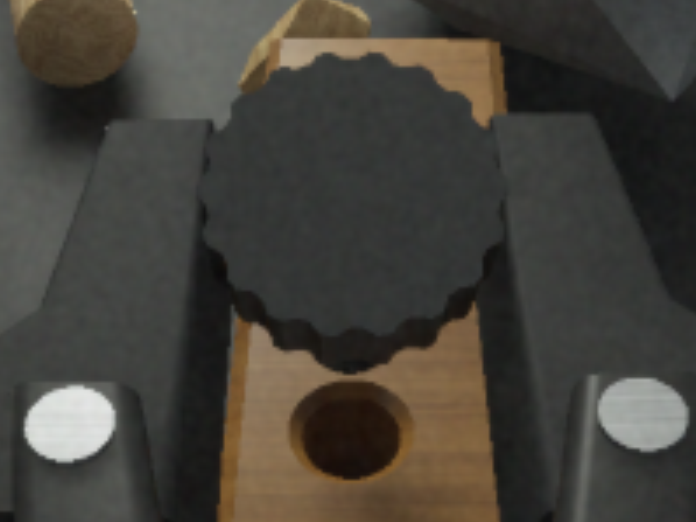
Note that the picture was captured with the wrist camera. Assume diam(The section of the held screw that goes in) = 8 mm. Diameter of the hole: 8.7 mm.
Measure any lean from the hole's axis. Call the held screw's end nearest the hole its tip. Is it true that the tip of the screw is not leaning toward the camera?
Yes
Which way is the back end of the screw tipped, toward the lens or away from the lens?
Toward the lens
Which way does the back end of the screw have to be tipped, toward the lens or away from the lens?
Away from the lens
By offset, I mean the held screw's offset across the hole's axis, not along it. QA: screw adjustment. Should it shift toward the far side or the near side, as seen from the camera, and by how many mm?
Near side, 4.0 mm
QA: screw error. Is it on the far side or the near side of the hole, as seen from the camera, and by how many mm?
Far side, 4.0 mm
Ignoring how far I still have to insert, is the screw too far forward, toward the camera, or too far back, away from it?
It's too far back.
